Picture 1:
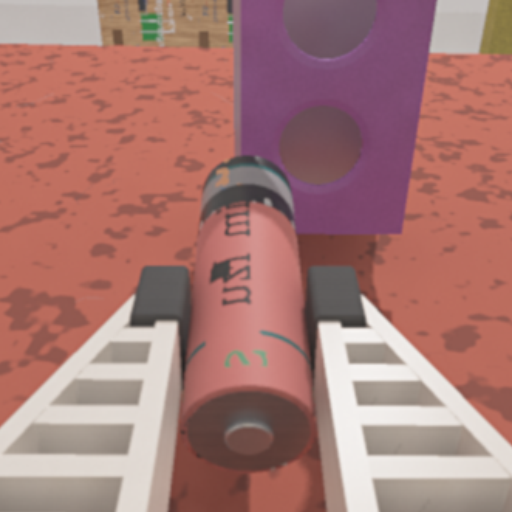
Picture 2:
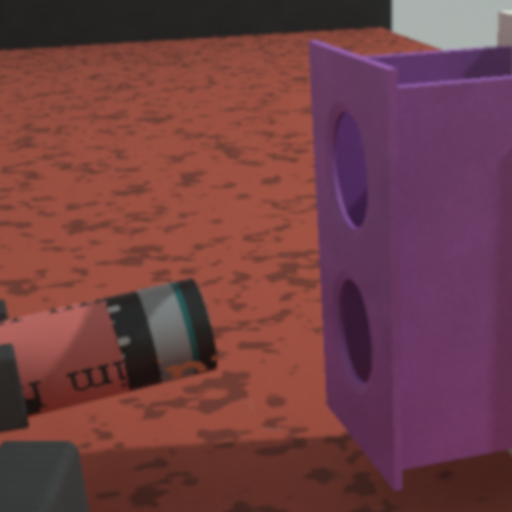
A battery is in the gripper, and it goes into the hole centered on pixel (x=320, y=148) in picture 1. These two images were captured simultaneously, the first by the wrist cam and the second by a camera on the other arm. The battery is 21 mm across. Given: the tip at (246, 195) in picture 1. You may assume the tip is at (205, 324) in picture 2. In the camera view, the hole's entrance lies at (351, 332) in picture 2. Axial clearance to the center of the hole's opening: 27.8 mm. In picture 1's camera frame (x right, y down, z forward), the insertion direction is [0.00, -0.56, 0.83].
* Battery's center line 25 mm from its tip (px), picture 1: (247, 258)
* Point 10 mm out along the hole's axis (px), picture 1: (324, 163)
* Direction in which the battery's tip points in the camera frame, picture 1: [0.00, -0.64, 0.77]
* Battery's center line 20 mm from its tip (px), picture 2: (116, 345)
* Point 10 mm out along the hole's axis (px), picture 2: (306, 339)
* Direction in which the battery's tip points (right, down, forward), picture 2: [0.93, -0.27, 0.24]
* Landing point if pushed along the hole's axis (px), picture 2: (323, 307)
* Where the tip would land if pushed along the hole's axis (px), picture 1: (247, 150)
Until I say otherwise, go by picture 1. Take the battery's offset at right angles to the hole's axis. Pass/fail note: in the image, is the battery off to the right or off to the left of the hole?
Off to the left
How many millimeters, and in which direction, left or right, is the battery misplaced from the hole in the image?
19.7 mm, left
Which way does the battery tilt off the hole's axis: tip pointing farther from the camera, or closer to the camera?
Closer
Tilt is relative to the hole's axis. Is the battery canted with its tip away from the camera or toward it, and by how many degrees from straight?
Tip toward the camera, 5°
